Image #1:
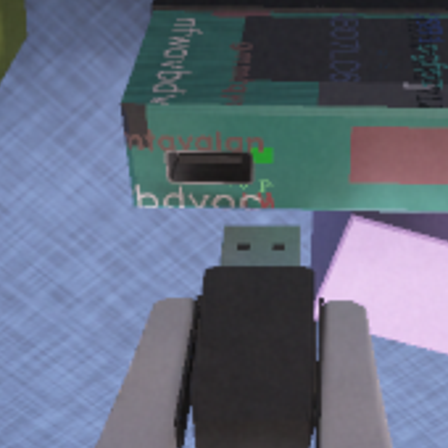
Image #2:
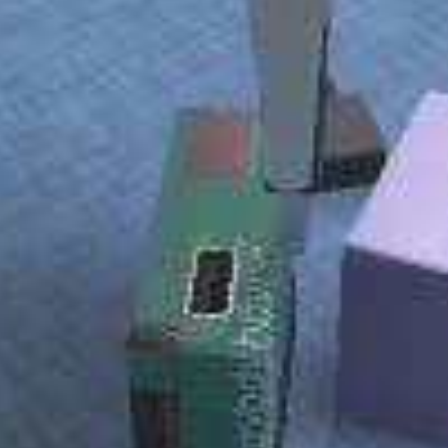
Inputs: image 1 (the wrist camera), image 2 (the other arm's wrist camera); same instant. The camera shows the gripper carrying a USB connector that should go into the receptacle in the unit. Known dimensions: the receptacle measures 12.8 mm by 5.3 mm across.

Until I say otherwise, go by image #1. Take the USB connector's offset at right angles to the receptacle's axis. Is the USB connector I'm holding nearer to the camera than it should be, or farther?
It's farther than it should be.
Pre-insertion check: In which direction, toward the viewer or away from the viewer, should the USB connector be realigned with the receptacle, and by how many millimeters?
Toward the viewer, 8.9 mm
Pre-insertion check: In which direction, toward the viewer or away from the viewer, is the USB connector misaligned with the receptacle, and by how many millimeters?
Away from the viewer, 8.9 mm
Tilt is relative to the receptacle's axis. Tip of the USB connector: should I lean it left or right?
Right.
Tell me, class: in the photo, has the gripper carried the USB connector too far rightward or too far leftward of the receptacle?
It has carried it too far rightward.
